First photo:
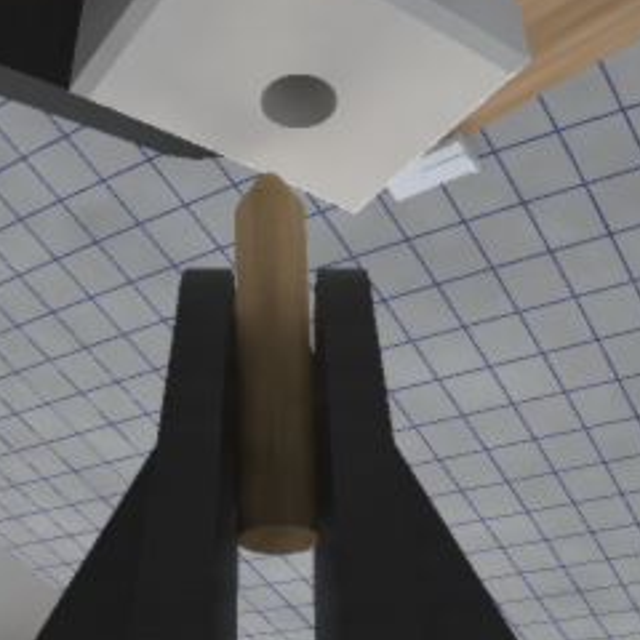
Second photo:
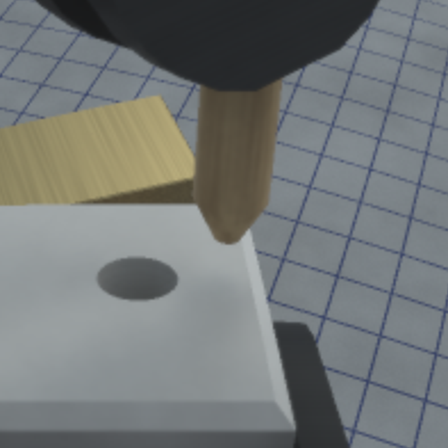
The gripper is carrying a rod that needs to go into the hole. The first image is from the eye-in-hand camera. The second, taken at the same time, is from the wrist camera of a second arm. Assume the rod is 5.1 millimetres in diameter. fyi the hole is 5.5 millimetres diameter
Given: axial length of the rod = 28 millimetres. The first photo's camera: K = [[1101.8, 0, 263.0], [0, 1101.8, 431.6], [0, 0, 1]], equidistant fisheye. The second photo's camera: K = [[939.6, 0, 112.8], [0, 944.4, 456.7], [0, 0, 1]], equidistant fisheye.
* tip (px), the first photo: [269, 180]
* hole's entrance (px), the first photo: [298, 102]
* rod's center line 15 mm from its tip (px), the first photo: [273, 352]
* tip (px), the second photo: [226, 238]
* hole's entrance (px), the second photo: [137, 278]
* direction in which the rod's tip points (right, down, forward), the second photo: [-0.02, 0.75, 0.66]
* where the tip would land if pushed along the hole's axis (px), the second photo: [224, 267]
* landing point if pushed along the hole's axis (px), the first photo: [269, 157]

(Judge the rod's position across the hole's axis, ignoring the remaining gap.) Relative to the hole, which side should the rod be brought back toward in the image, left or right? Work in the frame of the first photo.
Right

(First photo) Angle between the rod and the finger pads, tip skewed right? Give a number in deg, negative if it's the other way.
-1

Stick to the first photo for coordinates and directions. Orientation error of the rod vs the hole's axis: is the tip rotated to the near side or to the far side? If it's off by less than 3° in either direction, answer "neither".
neither

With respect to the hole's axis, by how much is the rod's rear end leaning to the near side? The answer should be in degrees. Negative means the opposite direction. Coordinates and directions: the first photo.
-2

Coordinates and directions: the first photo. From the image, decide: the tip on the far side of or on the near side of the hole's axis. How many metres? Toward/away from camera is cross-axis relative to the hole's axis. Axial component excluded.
far side, 0.006 m

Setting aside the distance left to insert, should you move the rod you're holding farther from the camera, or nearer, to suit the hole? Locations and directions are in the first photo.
Nearer
